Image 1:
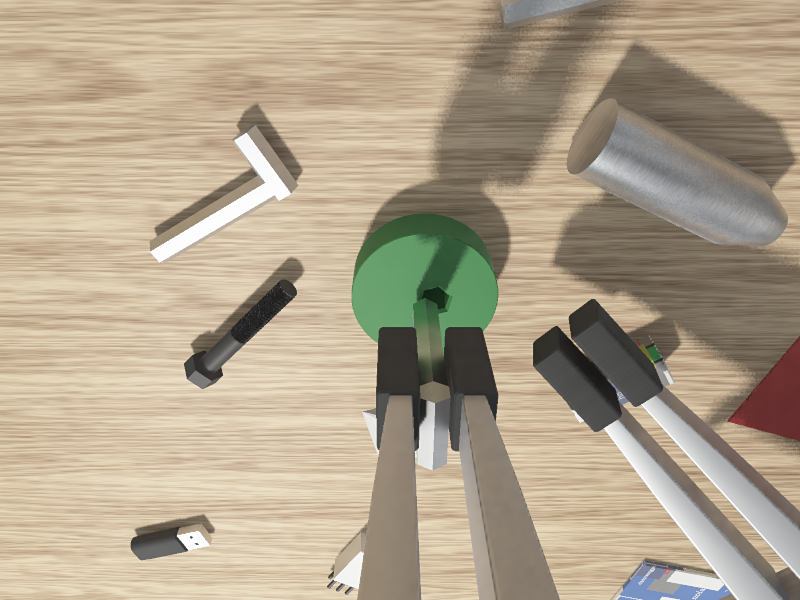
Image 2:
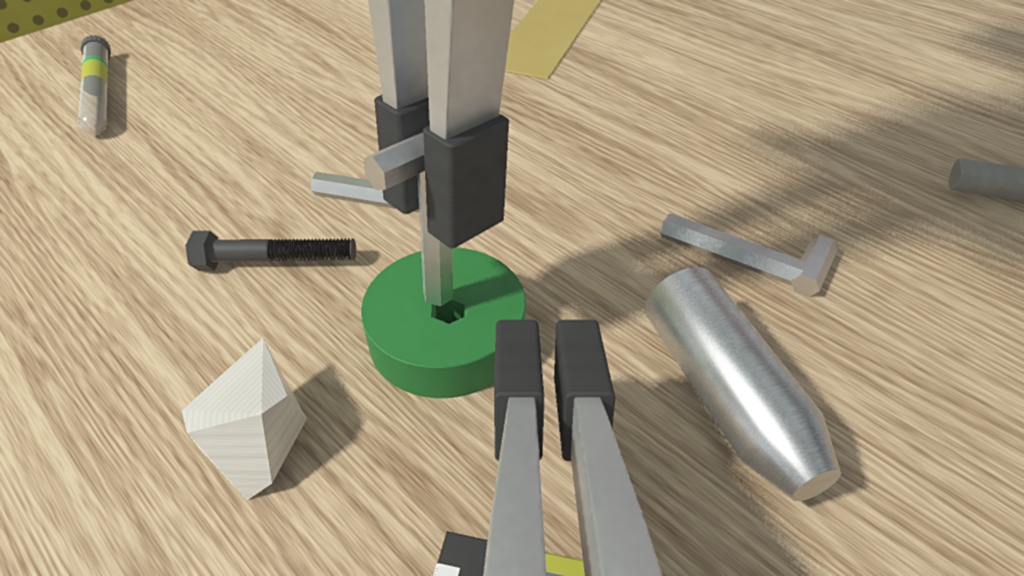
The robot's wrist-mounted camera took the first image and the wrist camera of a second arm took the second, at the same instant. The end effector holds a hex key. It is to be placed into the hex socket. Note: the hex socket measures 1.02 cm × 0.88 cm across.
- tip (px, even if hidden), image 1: (424, 309)
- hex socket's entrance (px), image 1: (434, 300)
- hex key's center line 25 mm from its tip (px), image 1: (428, 350)
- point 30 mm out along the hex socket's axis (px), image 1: (439, 355)
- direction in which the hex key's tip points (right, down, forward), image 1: [0.00, -0.48, 0.88]
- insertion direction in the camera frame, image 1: [0.01, -0.54, 0.84]
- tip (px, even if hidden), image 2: (438, 296)
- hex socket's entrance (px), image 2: (449, 308)
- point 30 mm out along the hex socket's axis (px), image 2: (441, 233)
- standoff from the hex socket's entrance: 0.35 cm
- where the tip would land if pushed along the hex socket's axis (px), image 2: (439, 304)
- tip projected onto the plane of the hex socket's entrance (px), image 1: (424, 303)

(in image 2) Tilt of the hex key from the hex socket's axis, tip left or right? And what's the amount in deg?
4° left

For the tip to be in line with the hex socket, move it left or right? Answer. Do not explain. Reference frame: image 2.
right

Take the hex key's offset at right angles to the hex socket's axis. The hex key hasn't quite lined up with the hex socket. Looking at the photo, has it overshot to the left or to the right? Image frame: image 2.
It has overshot to the left.

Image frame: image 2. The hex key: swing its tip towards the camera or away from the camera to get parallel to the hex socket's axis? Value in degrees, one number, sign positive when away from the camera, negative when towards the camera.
+2

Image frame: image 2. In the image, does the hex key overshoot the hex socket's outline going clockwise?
No.

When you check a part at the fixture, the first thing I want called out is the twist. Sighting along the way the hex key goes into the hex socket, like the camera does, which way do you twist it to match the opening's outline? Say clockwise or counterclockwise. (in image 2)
clockwise

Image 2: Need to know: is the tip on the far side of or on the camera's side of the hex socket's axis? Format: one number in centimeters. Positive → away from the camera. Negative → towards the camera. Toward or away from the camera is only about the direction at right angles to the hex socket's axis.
+0.22

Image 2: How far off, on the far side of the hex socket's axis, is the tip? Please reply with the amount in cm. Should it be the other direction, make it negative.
+0.22
